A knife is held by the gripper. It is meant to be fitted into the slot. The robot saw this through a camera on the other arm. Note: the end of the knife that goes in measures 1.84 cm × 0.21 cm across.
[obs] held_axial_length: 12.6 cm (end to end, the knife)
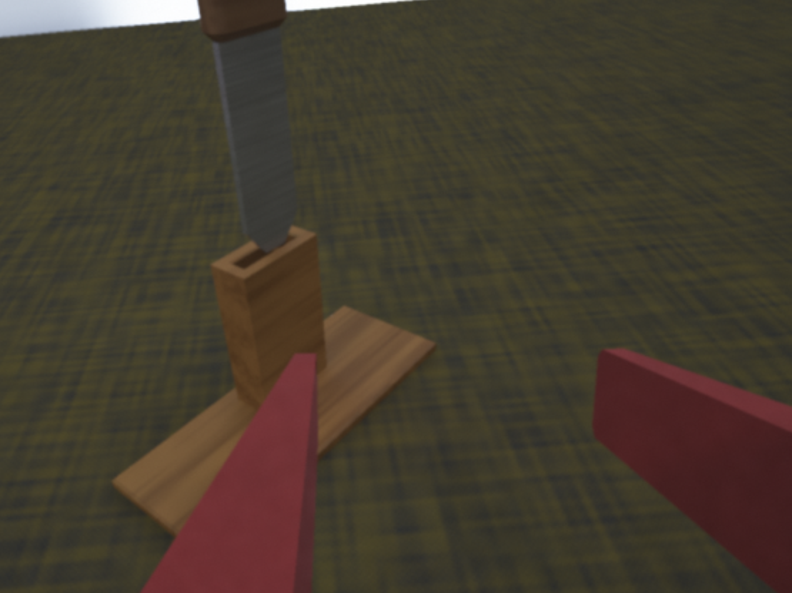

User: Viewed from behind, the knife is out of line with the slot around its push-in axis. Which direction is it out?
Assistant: Clockwise
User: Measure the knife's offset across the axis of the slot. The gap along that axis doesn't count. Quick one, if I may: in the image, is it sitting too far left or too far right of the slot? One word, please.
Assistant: right
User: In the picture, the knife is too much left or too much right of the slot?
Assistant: Too much right
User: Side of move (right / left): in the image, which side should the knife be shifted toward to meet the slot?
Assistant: Left
